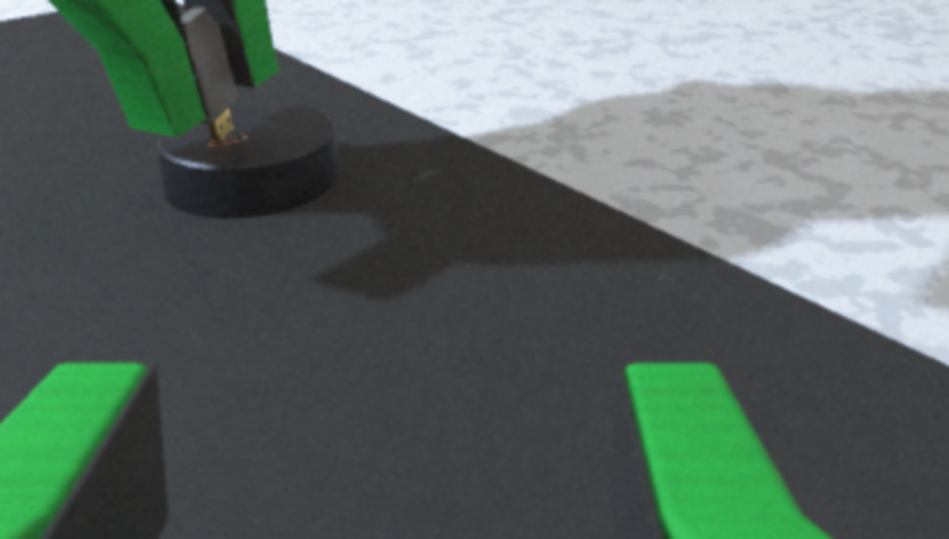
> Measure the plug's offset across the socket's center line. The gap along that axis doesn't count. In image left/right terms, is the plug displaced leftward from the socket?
Yes

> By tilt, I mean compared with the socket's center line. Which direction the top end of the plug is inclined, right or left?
It is inclined to the left.

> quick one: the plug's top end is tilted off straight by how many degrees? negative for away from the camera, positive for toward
+4°

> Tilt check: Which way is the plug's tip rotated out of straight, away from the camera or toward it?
The tip is rotated 4° away from the camera.

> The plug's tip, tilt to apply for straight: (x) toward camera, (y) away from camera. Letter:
x

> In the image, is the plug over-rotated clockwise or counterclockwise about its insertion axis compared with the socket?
counterclockwise

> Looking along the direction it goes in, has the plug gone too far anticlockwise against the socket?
Yes
